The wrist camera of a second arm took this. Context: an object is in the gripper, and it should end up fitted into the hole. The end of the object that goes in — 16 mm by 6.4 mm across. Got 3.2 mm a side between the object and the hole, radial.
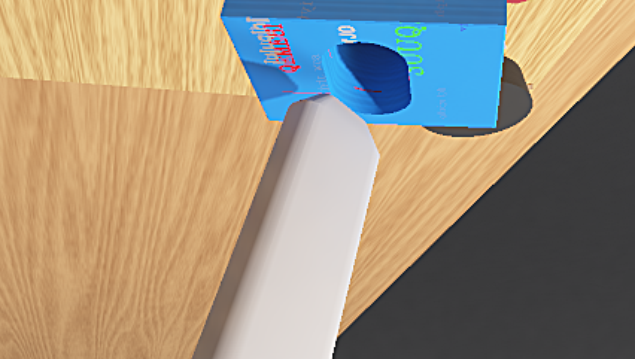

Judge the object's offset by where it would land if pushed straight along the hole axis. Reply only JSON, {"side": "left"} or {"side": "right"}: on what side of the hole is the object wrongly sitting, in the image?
{"side": "left"}
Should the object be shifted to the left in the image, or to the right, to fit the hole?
It should be shifted to the right.
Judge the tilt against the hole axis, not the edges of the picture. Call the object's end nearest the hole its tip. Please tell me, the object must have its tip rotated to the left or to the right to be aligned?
To the left.
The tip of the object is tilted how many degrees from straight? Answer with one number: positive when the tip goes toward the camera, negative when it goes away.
-14°
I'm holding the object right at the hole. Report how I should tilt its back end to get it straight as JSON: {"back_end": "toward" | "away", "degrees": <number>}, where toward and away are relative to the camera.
{"back_end": "away", "degrees": 14}
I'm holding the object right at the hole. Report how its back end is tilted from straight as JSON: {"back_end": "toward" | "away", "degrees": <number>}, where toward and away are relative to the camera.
{"back_end": "toward", "degrees": 14}
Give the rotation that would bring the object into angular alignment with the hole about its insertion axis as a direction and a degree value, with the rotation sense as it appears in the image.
clockwise 41 deg
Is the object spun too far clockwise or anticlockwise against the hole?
anticlockwise
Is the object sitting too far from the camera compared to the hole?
No
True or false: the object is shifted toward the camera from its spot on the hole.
True
